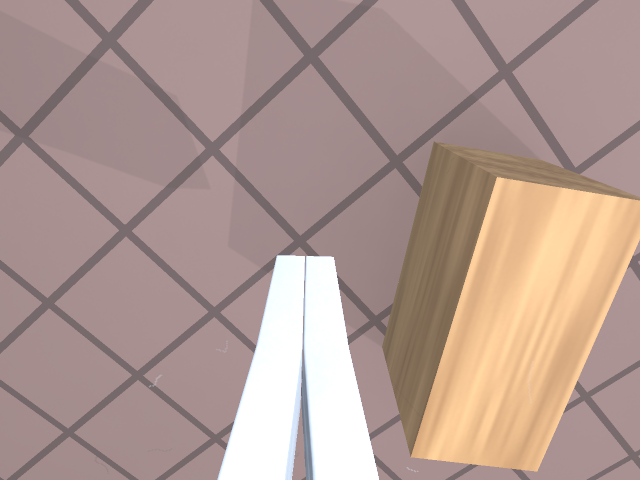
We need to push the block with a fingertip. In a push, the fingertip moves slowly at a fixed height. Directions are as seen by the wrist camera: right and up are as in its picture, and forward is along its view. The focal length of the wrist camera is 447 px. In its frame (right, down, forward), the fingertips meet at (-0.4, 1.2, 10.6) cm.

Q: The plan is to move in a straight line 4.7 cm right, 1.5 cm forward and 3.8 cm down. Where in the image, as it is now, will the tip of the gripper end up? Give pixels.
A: (479, 423)

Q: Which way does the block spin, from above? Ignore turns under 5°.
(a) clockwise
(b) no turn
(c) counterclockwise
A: c
